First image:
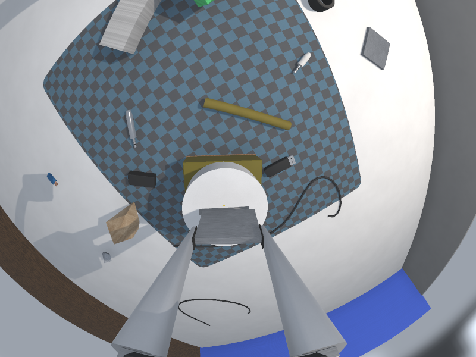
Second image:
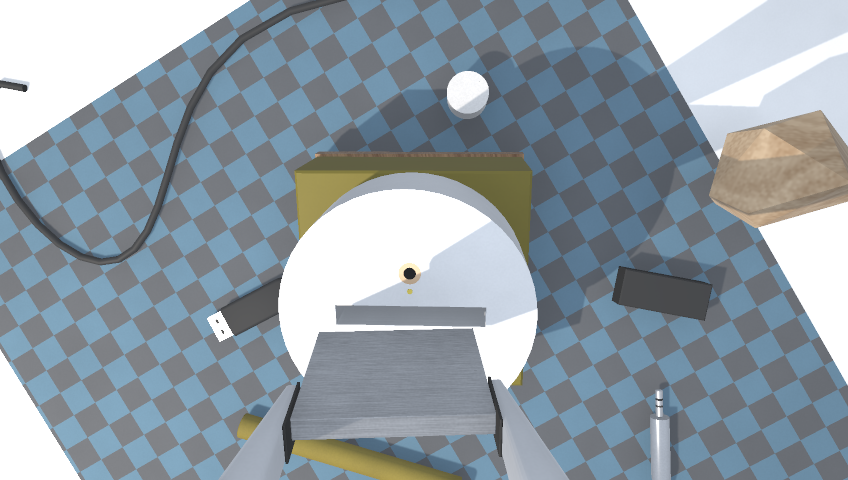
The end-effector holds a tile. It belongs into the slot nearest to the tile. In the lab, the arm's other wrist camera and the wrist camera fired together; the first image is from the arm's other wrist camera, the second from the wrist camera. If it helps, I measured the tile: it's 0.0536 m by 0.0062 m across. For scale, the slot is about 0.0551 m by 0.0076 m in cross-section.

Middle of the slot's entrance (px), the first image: [224, 211]
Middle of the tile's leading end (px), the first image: [228, 212]
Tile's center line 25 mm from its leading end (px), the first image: [228, 224]
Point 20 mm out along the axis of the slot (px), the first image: [225, 219]
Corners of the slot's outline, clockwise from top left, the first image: [198, 208], [249, 206], [249, 212], [199, 215]
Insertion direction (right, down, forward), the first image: [-0.12, -0.27, 0.95]
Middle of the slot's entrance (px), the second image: [410, 316]
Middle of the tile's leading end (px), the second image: [396, 338]
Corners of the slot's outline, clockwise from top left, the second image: [335, 305], [485, 307], [485, 327], [336, 324]
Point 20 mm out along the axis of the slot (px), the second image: [405, 340]
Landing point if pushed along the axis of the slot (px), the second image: [399, 324]
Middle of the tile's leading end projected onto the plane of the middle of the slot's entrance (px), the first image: [227, 207]
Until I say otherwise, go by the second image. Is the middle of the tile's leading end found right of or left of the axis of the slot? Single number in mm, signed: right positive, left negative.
-3
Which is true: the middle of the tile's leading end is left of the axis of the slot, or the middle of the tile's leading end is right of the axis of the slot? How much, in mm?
Left, 3 mm
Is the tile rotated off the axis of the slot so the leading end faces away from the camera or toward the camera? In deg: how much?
Away, 1°
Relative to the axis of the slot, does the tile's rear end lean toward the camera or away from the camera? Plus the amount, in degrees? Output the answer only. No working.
Toward, 1°
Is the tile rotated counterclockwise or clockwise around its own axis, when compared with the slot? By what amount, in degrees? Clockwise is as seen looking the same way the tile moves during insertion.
0°
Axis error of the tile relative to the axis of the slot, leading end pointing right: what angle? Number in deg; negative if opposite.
-5
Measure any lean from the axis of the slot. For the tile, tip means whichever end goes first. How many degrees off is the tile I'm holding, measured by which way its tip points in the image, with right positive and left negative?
-5°
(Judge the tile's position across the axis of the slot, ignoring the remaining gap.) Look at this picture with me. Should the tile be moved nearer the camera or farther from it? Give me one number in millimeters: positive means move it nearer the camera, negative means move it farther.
+4 mm
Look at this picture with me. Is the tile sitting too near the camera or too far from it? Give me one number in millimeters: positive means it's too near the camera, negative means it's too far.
-4 mm
